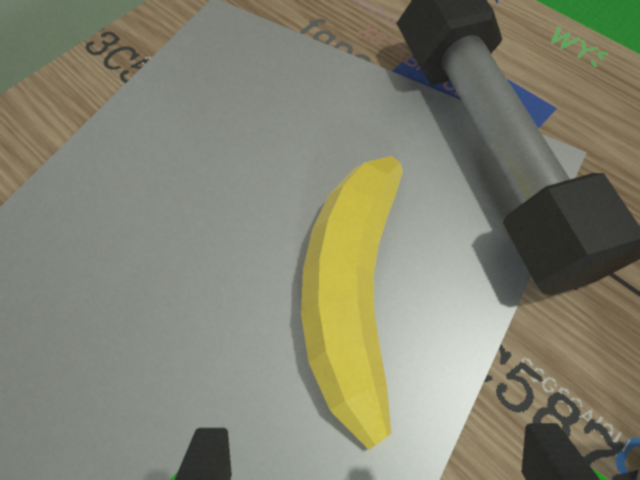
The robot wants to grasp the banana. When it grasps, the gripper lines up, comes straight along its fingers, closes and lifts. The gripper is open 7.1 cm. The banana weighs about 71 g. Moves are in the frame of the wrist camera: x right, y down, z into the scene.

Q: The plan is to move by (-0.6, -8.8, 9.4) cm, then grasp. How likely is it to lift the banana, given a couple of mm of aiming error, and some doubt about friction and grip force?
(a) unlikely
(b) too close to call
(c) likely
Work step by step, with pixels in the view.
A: Open fingertips: (256, 159) and (417, 154)
Their height above the table: 4.5 cm
Way in: clear.
Between the pads: nothing. They close 2.1 cm to the side of it.
Answer: a

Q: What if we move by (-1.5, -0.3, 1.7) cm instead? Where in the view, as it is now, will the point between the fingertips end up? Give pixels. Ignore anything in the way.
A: (313, 413)

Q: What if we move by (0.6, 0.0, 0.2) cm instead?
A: (399, 445)

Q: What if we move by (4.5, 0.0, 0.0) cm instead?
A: (559, 450)

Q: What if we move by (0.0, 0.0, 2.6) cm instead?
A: (365, 411)

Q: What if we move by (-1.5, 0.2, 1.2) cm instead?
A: (316, 438)

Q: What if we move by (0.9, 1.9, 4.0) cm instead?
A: (387, 454)

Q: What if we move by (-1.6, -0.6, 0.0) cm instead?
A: (308, 424)
